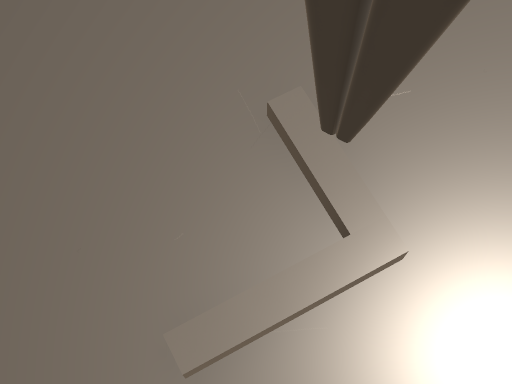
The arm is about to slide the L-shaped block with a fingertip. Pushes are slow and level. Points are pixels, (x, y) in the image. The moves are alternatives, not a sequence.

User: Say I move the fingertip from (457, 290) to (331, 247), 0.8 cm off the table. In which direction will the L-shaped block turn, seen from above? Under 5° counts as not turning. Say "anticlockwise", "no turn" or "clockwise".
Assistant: anticlockwise

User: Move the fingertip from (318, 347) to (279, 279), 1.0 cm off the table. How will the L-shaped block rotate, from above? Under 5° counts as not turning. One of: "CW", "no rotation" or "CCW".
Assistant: CW

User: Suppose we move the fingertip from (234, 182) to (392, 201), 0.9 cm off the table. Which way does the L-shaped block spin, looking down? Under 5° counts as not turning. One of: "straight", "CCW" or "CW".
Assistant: CW

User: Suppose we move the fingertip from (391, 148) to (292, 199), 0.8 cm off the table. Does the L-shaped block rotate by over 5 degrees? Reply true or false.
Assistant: true

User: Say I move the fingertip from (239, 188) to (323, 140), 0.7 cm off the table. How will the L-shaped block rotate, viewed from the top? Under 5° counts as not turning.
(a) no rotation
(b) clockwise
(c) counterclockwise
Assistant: b
